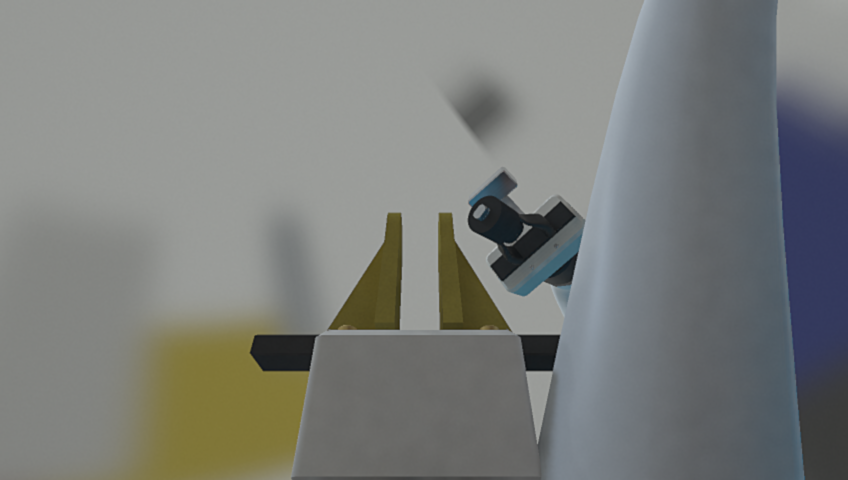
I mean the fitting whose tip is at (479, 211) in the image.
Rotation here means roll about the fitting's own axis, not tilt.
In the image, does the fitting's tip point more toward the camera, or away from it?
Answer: toward

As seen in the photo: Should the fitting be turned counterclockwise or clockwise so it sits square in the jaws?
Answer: clockwise
